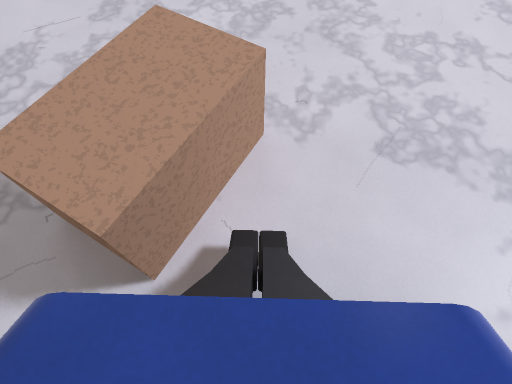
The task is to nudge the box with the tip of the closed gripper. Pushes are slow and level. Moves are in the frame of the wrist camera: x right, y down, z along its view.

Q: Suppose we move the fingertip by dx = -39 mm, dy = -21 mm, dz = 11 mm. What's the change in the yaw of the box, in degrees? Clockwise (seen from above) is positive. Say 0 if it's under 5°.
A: 34

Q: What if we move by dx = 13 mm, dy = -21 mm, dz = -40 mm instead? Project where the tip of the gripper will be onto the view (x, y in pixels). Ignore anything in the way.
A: [332, 157]

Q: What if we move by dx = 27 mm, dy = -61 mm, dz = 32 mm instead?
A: [324, 79]

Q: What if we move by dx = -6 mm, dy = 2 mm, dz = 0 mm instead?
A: [238, 245]

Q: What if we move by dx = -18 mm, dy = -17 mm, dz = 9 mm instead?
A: [205, 185]
